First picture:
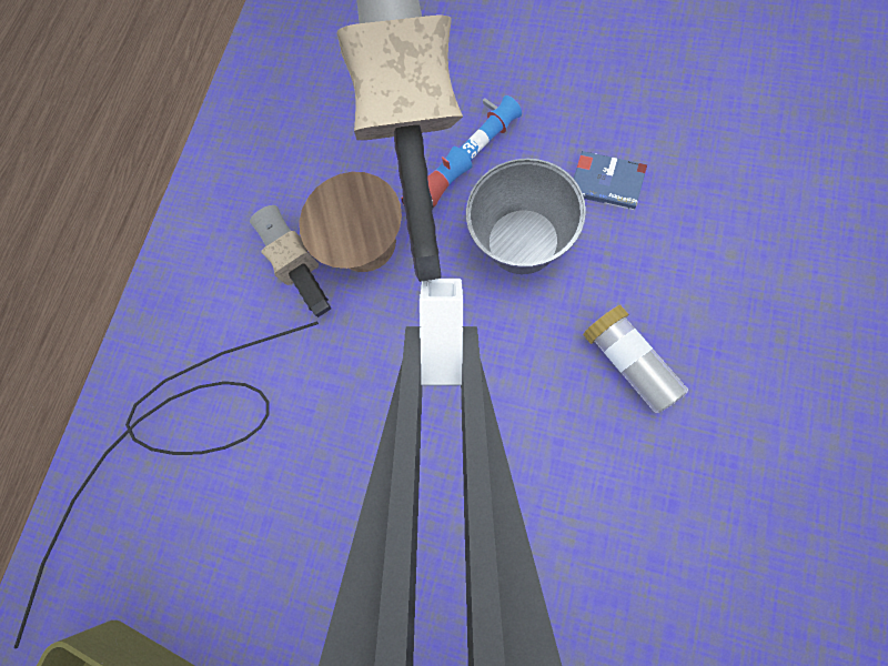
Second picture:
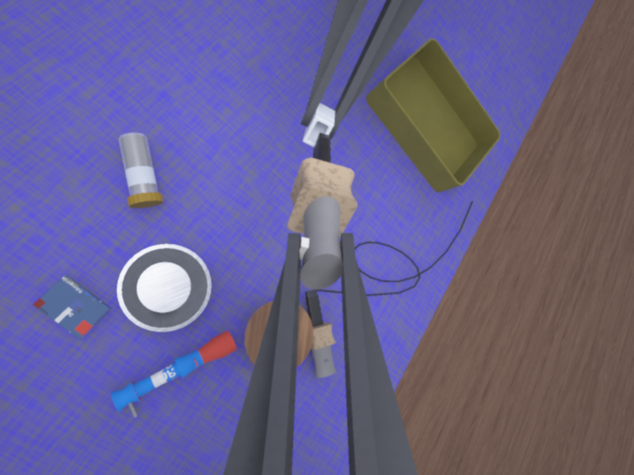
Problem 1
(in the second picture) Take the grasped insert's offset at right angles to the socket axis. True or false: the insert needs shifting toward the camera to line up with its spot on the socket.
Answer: True
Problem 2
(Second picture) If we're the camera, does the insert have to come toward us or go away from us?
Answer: toward us
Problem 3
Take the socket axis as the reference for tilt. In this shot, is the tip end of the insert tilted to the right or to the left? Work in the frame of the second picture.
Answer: It's tilted to the left.
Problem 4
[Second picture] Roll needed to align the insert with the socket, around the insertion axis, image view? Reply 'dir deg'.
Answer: cw 8
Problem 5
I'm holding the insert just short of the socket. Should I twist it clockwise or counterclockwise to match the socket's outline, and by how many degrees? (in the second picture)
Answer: Clockwise, 8 degrees.
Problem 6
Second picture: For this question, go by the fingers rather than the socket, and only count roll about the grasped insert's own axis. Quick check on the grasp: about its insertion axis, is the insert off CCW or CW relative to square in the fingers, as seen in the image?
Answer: CW
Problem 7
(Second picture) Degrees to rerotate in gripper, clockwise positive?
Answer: -19°
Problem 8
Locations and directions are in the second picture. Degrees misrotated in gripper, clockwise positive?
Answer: +19°
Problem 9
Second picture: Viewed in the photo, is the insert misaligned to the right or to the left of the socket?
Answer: Right
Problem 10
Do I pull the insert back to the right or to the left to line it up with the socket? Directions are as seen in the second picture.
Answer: left
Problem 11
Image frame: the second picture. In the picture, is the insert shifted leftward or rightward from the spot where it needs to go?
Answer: It's shifted rightward.
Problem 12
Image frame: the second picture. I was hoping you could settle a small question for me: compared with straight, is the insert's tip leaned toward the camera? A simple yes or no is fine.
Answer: Yes
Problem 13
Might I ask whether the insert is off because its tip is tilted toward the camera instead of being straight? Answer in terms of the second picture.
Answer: Yes
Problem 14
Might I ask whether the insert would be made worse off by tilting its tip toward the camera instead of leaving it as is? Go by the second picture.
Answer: Yes
